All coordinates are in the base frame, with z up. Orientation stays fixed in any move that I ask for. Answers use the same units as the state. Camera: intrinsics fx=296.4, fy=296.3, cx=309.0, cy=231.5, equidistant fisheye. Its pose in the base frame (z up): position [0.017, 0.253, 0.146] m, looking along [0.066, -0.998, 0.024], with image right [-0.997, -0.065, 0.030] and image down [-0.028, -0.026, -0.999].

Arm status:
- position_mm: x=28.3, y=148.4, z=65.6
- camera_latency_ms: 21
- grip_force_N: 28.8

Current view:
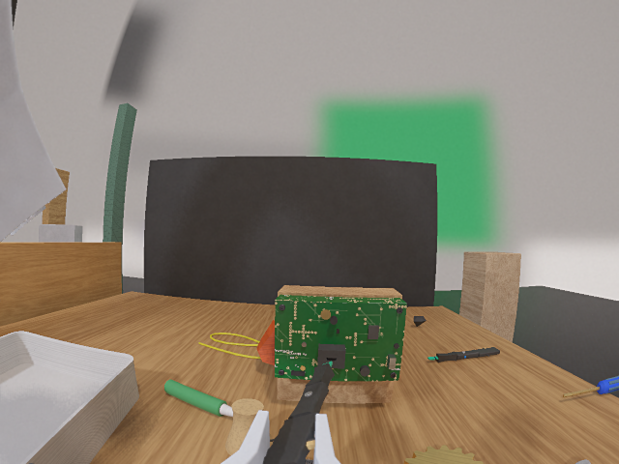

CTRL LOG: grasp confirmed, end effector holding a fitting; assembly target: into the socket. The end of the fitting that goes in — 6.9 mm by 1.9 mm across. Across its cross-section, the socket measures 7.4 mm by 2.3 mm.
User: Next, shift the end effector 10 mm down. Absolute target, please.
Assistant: x=28.3, y=148.4, z=55.6

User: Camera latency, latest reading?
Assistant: 21 ms
